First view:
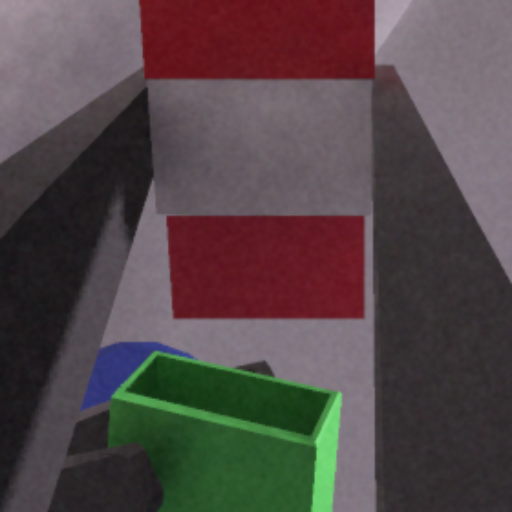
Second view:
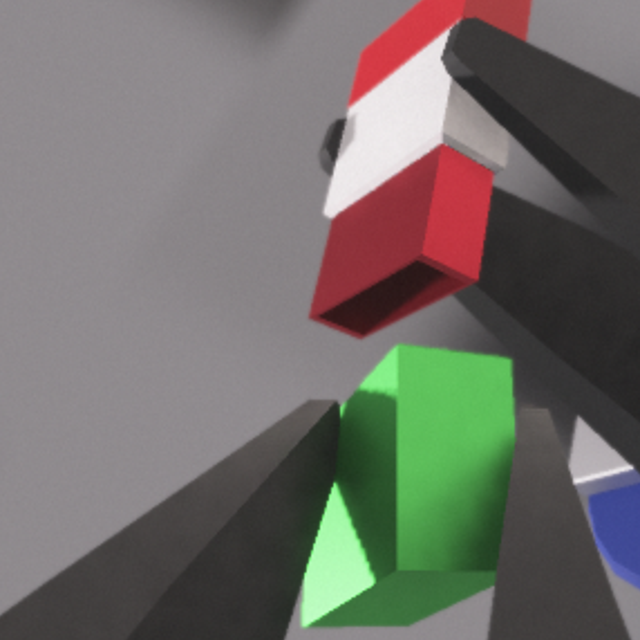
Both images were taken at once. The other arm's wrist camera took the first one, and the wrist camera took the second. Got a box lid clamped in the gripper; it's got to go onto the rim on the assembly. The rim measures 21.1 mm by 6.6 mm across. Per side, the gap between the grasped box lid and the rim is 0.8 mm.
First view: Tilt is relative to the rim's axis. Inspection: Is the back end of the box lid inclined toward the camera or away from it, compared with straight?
The back end is inclined 8° toward the camera.
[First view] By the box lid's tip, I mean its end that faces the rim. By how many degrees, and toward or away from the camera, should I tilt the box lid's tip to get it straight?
8 degrees, toward the camera.
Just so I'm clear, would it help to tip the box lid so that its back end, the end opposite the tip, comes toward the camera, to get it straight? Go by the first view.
No
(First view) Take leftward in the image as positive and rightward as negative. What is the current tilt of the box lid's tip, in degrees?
-6°
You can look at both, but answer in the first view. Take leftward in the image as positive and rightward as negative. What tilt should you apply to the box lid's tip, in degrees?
6°
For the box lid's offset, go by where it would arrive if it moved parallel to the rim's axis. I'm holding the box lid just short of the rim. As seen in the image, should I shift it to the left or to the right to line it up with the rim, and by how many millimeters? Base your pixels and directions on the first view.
To the right, 5 mm
